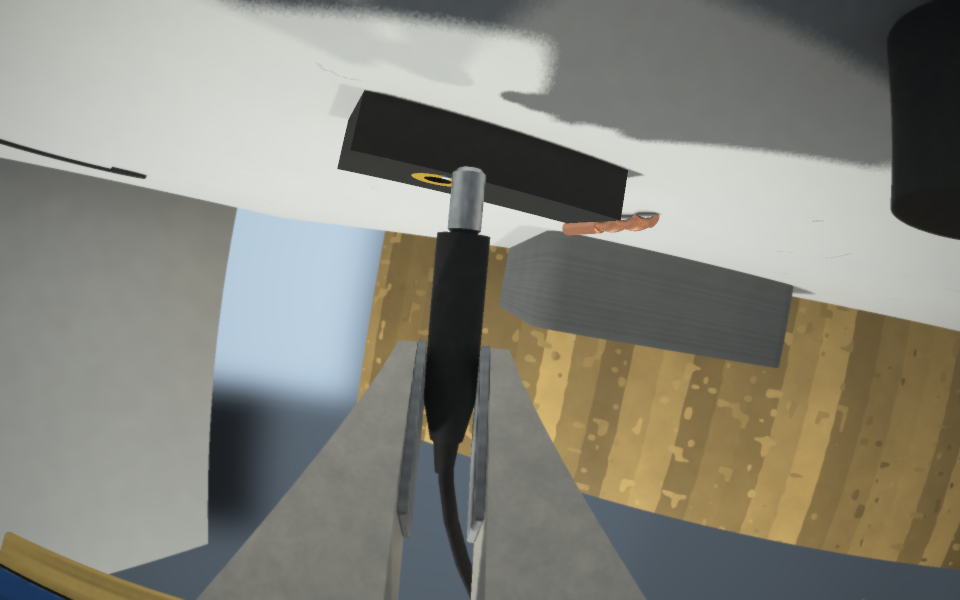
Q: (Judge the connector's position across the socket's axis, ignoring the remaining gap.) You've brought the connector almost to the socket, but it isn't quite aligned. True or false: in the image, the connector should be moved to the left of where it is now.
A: True
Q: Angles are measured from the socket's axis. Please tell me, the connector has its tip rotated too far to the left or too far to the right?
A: Too far to the left.
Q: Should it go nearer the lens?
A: No
